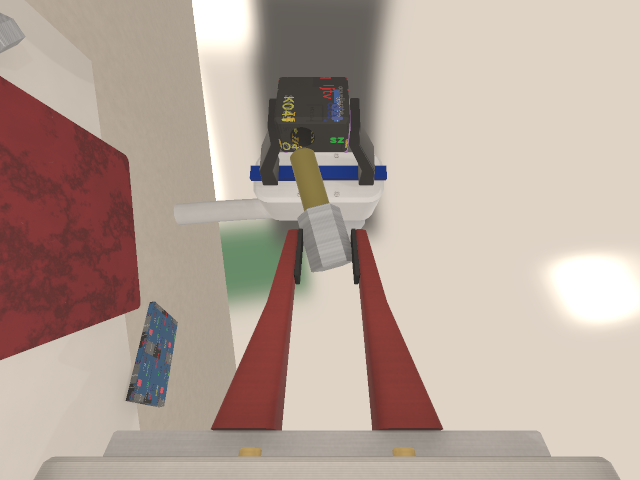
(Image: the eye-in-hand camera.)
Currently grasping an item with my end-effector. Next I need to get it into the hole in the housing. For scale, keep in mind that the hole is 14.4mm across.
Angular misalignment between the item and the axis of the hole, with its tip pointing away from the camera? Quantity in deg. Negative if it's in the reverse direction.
-9
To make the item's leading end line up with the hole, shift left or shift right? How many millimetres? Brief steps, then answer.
Tip at (301, 153), hole at (302, 137)
Gap along the axis ≈ 11.8 mm
Pushed straight in, it lands at (302, 137)
Its miss has a component of 0.2 px left
Scale that way ≈ 1.76 px/mm
Offset = 0.2 / 1.76 = 0.1 mm
Answer: 0.1 mm right
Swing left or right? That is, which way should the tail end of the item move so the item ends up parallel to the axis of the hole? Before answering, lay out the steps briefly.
Tip at (301, 153)
50 mm back along its center line: (325, 238)
If it were straight, that would be at (297, 235)
The difference has a component of 29.6 px right
At about 2.04 px/mm, that's 29.6 / 2.04 = 14.5 mm
Its tail end leans asin(14.5 / 50) = 17° that way, so its tip points left
Answer: left
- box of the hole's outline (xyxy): [289, 127, 314, 146]
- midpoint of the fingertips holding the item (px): (327, 233)
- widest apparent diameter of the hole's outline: 25 px
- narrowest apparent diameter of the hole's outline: 19 px
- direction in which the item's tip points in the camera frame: [-0.27, -0.94, 0.22]
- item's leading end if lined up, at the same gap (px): (301, 153)
